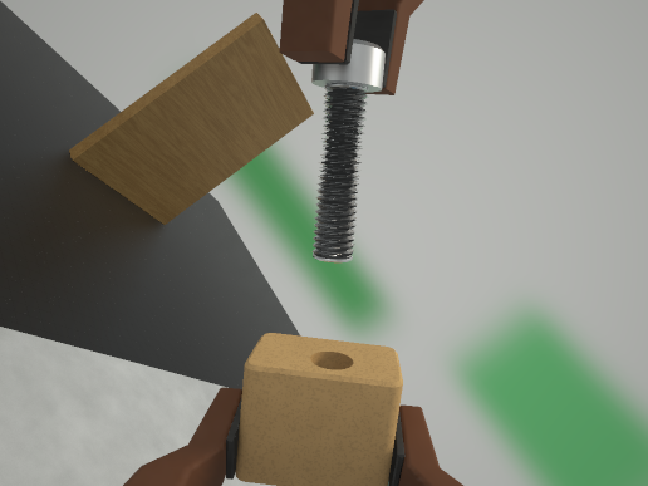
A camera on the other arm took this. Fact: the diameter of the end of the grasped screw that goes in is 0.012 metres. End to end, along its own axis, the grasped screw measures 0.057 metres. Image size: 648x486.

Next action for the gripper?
Swing the grasped screw's back end 2° further from the camera, pivoting on its tip. Shift the grasped screw 3.3 mm to the right and 6.7 mm nearer to the camera. Then push it straight in.
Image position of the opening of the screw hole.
(332, 360)
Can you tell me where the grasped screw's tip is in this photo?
(332, 258)
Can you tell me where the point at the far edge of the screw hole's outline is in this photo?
(332, 351)
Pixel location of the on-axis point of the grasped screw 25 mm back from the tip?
(339, 169)
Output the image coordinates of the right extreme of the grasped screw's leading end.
(352, 259)
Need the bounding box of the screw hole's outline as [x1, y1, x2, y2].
[310, 351, 353, 369]
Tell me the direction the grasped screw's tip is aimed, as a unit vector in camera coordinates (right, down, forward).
[-0.09, 0.97, 0.22]
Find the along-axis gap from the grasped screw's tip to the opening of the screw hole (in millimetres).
28.0
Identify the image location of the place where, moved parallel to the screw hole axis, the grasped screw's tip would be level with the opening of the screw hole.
(321, 349)
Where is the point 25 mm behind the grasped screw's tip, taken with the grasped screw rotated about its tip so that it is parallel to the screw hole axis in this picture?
(342, 169)
